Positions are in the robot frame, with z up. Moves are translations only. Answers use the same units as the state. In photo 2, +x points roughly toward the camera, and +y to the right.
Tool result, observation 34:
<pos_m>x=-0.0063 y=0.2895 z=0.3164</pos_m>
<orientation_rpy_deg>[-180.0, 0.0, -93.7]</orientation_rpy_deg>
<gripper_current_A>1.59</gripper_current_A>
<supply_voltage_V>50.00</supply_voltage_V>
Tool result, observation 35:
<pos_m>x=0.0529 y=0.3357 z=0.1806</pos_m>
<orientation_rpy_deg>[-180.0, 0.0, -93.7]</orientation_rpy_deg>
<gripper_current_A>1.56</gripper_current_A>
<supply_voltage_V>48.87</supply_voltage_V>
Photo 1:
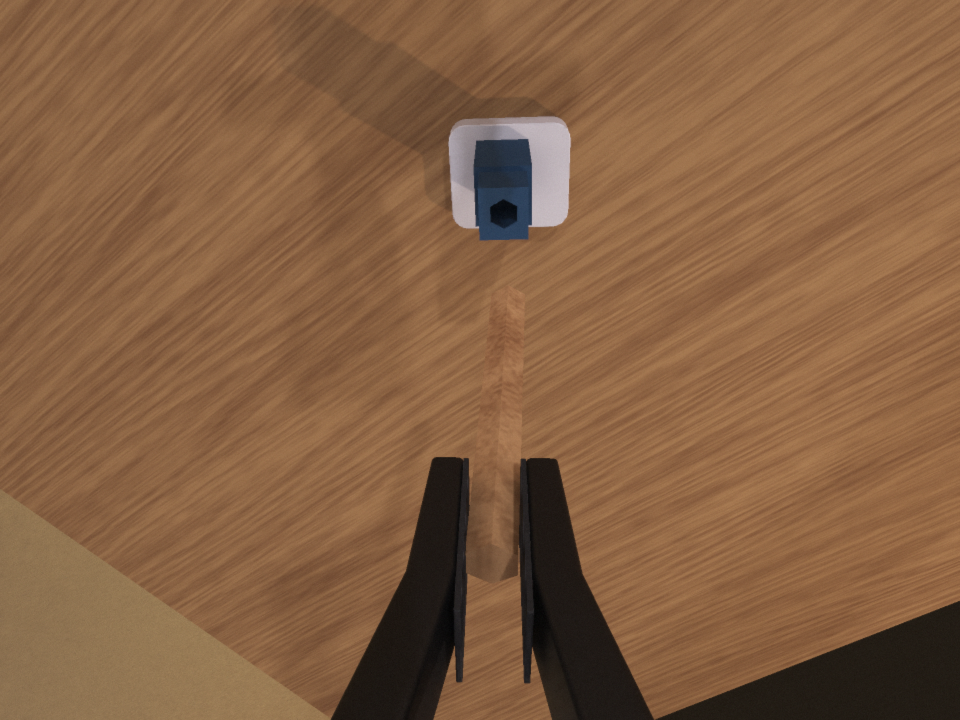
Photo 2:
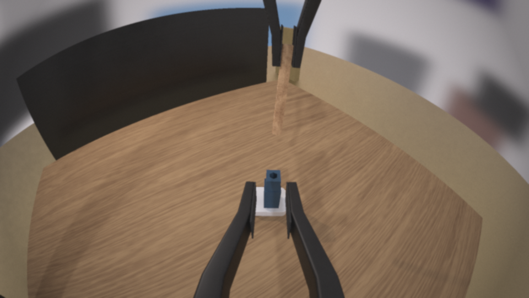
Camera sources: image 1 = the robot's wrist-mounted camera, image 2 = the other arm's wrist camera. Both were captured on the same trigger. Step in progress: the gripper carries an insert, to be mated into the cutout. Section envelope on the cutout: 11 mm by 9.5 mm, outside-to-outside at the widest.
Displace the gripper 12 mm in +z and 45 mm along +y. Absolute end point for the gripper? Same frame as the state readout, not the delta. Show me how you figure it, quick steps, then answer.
Now at x=0.0529 y=0.3357 z=0.1806
Move by x=0.0000 y=0.0450 z=0.0120
x: 0.0529 + 0.0000 = 0.0529
y: 0.3357 + 0.0450 = 0.3807
z: 0.1806 + 0.0120 = 0.1926
Answer: x=0.0529 y=0.3807 z=0.1926

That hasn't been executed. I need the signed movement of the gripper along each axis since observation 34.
x=0.0592 y=0.0462 z=-0.1358
